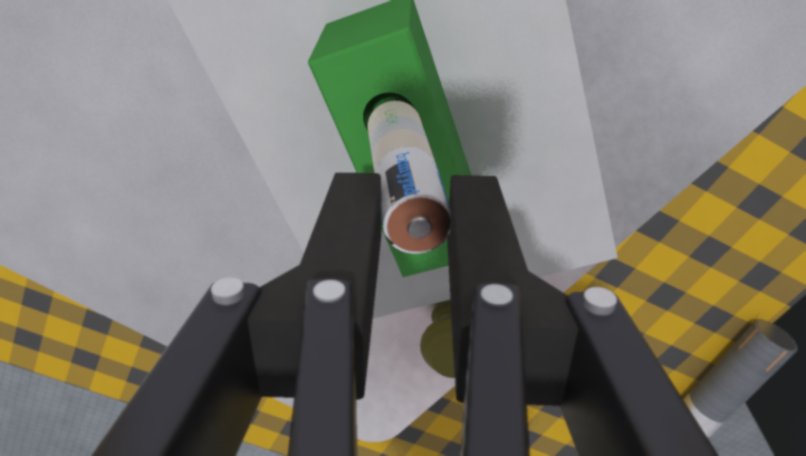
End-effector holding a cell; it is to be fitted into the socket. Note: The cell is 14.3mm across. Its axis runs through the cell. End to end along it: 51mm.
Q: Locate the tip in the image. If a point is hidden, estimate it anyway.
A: (394, 125)
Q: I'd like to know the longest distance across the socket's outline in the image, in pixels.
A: 54
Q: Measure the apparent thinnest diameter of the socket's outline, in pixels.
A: 50
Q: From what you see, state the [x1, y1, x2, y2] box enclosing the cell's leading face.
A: [367, 100, 420, 149]
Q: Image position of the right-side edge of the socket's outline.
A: (416, 121)
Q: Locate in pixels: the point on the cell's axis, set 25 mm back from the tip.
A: (404, 168)
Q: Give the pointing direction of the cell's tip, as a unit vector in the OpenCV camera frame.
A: [-0.11, -0.54, 0.83]
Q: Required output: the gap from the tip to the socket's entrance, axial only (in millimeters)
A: 5
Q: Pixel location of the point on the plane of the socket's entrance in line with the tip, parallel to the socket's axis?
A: (394, 118)
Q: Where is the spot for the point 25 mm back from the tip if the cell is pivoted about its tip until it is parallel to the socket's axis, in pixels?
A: (389, 169)
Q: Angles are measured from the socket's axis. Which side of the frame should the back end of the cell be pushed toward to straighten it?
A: Left
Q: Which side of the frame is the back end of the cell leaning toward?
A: Right
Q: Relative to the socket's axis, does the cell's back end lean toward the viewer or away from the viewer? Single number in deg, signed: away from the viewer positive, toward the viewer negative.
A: -2
